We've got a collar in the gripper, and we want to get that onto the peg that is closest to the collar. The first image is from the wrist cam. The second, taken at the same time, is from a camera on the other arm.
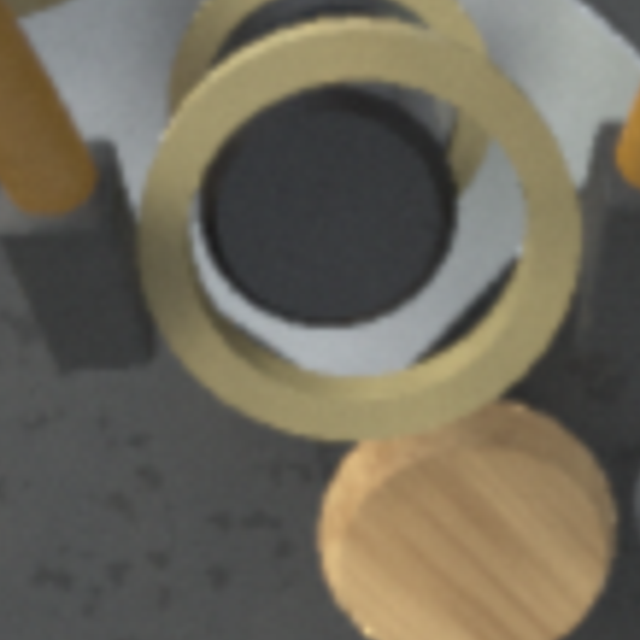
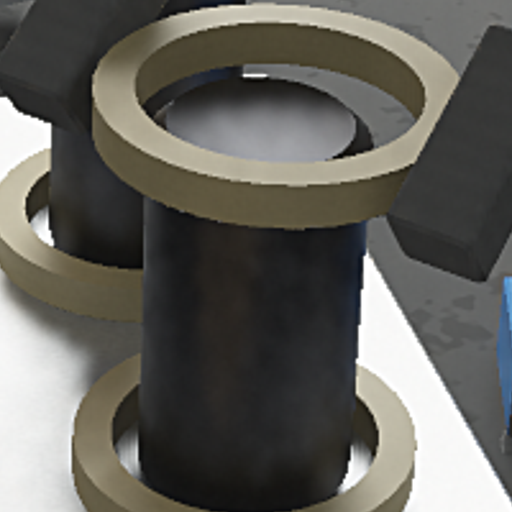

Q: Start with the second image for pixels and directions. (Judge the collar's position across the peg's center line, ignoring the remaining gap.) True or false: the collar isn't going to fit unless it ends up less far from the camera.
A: False
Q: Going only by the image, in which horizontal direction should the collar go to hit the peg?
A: Leftward
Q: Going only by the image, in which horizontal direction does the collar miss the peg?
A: Rightward
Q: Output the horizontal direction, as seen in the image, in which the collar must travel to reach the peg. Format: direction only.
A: left
